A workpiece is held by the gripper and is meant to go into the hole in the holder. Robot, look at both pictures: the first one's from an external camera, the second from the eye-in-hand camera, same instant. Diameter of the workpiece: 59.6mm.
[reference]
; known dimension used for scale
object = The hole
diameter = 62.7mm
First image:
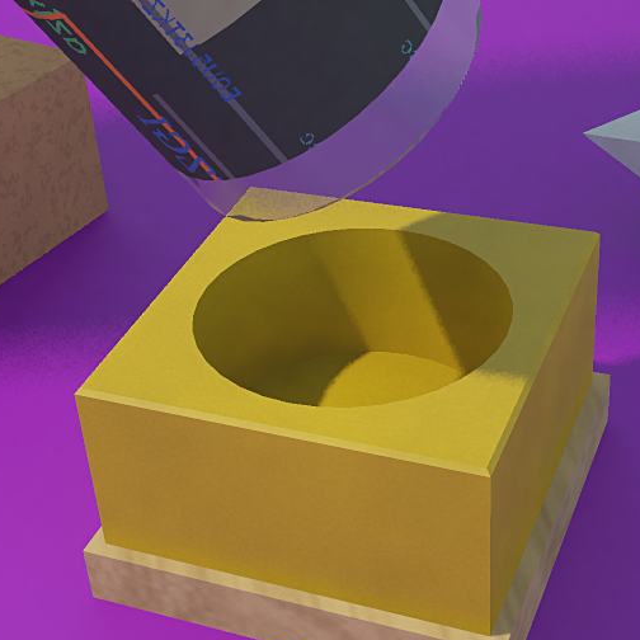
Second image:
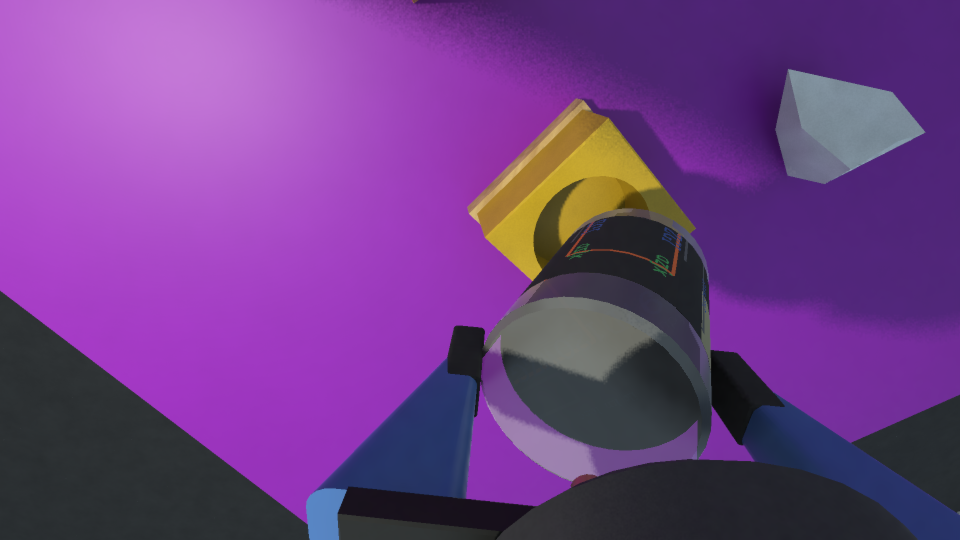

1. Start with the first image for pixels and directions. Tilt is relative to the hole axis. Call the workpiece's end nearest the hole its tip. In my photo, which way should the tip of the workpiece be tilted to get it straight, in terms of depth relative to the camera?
Toward the camera
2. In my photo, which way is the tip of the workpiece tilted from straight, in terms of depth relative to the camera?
Away from the camera
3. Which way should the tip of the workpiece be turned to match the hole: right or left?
Left
